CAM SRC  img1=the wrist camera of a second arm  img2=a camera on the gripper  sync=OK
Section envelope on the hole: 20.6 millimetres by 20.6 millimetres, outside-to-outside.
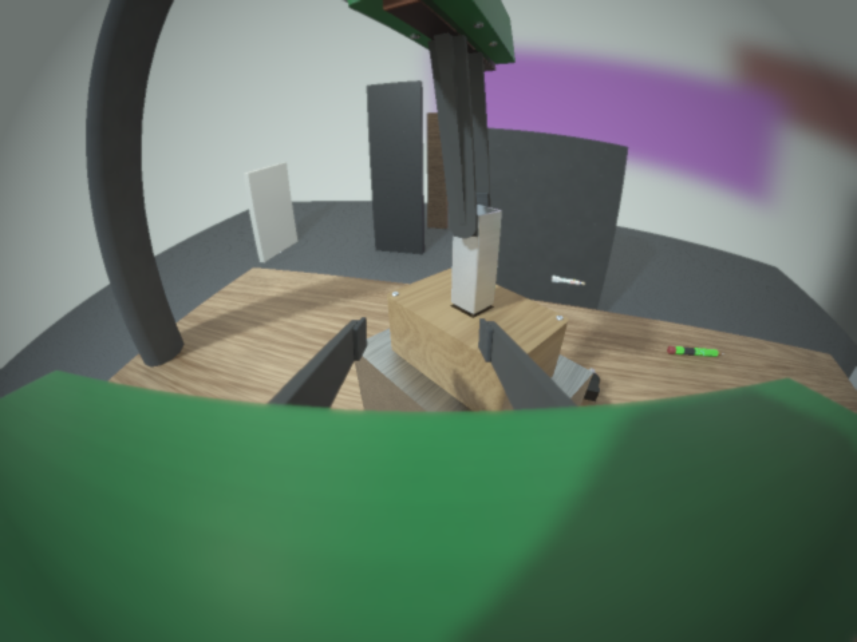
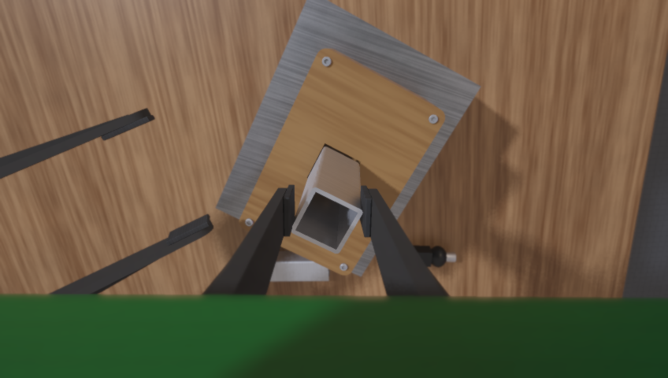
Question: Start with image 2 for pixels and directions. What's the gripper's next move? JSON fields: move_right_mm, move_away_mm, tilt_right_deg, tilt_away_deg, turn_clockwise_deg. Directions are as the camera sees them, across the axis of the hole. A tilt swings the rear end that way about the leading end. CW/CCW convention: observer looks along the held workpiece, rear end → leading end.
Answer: {"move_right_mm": 0.0, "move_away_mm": -0.1, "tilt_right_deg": 0, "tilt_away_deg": 0, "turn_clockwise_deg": 0}
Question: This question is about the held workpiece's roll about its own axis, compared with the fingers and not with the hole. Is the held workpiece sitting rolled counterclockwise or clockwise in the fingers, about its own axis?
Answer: Clockwise
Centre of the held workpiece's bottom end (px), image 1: (472, 302)
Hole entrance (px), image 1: (472, 306)
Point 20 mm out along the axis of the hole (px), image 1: (473, 278)
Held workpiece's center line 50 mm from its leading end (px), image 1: (477, 226)
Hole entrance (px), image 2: (333, 169)
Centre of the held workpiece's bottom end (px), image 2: (333, 171)
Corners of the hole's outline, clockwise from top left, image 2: (324, 143), (361, 161), (342, 195), (306, 177)
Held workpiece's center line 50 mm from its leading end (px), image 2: (327, 210)
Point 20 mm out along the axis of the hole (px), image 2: (331, 182)
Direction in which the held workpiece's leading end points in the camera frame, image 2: [0.04, -0.34, 0.94]
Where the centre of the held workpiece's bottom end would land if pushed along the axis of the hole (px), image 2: (333, 170)
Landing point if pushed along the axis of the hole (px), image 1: (472, 306)
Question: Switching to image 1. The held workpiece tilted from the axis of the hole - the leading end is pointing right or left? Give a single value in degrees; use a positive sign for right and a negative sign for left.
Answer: 0
